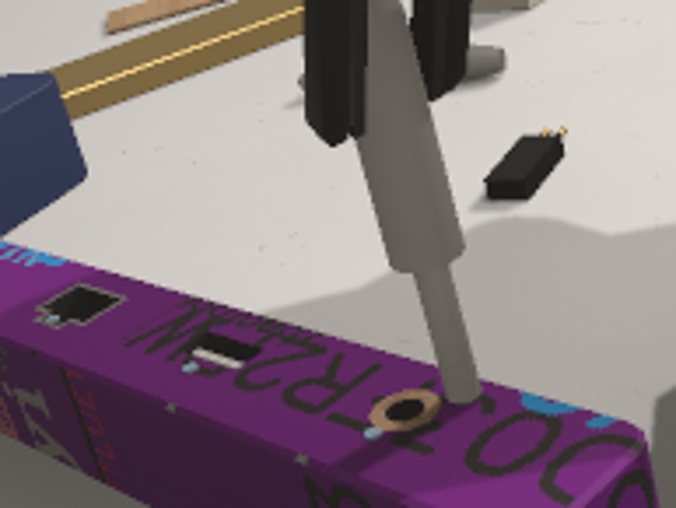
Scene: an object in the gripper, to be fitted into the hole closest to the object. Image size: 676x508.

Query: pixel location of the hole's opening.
(405, 410)
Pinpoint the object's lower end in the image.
(465, 398)
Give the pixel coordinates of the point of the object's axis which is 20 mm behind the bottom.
(422, 238)
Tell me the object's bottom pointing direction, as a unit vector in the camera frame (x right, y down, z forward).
[0.26, 0.90, 0.34]
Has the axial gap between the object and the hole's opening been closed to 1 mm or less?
yes
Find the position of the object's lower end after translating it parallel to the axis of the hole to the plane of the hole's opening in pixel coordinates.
(465, 399)
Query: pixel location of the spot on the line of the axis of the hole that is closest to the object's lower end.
(404, 409)
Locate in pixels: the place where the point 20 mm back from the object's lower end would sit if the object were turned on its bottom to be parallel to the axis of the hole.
(425, 238)
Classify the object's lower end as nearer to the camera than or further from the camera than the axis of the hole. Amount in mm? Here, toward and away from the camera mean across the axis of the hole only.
nearer, 0.9 mm
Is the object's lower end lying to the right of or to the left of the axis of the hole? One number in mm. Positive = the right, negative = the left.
6.9
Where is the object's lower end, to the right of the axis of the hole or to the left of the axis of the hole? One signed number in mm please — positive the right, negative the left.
6.9
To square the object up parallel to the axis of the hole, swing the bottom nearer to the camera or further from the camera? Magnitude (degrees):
further, 1°
